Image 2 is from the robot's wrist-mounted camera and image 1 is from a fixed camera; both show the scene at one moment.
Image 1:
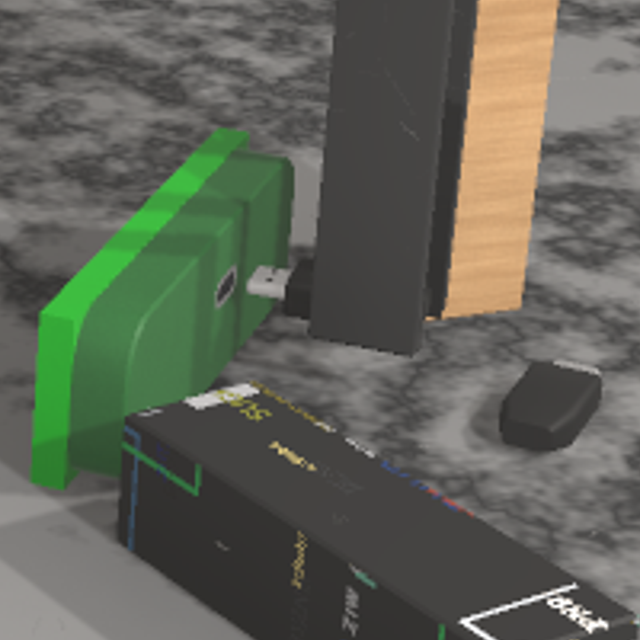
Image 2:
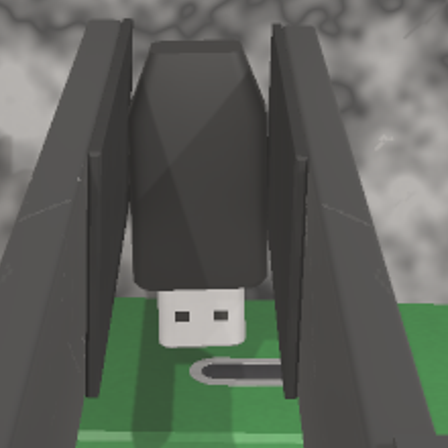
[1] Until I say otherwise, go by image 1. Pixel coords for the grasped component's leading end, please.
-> (252, 279)
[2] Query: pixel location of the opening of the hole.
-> (225, 286)
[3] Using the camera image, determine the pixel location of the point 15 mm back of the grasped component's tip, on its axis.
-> (338, 293)
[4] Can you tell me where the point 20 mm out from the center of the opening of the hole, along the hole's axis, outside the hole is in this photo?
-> (340, 309)
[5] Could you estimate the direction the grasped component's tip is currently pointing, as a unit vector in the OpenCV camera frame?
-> [-0.92, -0.17, 0.36]
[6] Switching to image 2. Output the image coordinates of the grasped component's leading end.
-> (202, 342)
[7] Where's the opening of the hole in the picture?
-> (247, 371)
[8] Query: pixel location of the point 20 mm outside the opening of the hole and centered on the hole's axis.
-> (255, 179)
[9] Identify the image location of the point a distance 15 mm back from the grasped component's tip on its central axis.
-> (199, 196)
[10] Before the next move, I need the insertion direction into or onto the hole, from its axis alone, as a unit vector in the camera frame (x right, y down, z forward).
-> [-0.05, 0.97, 0.24]
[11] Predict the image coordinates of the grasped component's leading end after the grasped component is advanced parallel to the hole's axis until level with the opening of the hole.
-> (201, 372)
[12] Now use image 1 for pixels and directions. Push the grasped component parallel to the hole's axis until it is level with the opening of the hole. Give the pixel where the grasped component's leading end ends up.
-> (234, 275)
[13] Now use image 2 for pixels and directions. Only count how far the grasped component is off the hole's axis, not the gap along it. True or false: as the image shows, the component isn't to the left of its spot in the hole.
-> False
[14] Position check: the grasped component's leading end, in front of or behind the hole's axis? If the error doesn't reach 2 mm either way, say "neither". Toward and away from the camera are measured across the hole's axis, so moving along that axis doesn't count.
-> neither
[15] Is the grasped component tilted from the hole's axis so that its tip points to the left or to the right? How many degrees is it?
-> 3° right
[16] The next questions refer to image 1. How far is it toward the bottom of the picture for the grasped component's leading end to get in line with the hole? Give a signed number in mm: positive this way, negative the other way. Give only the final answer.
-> +2.2
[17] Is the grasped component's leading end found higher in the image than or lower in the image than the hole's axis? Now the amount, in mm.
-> 2.2 mm higher
